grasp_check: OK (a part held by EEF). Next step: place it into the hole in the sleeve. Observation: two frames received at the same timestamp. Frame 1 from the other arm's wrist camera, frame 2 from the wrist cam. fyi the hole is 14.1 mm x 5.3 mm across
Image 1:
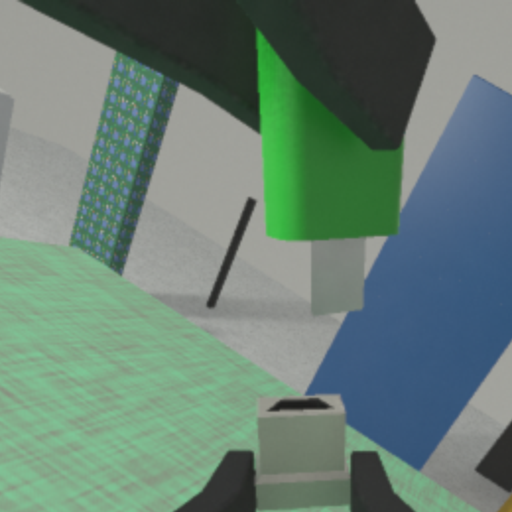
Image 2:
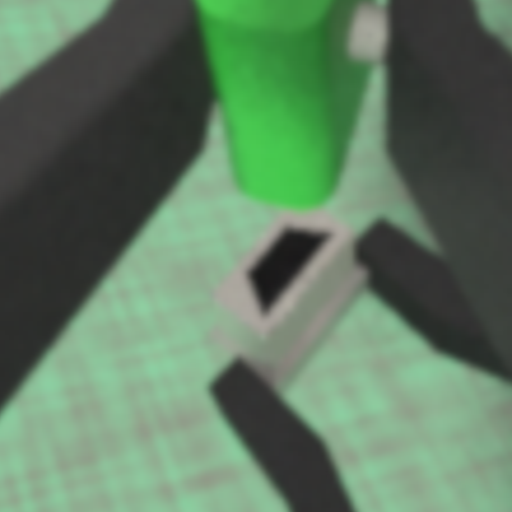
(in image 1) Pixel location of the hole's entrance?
(300, 404)
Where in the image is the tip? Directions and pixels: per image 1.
(332, 310)
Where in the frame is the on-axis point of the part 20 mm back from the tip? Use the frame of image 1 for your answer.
(334, 198)
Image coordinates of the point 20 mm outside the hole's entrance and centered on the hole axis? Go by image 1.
(297, 314)
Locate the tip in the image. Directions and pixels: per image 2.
(311, 161)
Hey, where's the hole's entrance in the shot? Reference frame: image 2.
(282, 262)
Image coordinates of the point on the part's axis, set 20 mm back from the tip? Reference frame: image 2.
(304, 83)
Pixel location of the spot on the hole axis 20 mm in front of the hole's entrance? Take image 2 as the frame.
(273, 204)
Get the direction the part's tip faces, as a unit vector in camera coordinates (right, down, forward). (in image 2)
[-0.01, 0.55, 0.84]
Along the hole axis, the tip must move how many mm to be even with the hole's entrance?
21 mm
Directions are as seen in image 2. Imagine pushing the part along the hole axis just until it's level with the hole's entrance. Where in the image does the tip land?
(316, 224)
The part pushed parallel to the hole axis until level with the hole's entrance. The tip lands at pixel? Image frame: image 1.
(332, 403)
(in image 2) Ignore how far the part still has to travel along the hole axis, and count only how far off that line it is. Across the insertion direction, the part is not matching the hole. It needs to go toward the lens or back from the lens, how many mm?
Toward the lens, 5 mm.
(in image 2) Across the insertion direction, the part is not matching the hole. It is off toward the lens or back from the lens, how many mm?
Back from the lens, 5 mm.
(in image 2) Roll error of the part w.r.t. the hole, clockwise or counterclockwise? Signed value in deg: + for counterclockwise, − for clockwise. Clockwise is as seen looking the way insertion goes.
22.8
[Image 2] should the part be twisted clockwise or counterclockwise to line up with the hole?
clockwise
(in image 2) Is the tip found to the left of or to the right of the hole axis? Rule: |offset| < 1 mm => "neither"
Right
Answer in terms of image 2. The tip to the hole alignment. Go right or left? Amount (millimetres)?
5 mm left
